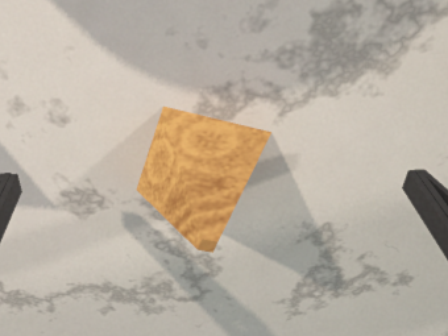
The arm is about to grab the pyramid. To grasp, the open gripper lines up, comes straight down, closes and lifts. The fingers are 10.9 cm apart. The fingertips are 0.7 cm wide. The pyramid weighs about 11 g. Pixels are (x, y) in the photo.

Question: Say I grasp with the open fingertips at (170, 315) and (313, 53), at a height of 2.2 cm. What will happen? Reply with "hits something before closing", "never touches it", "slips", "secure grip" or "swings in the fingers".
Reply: secure grip
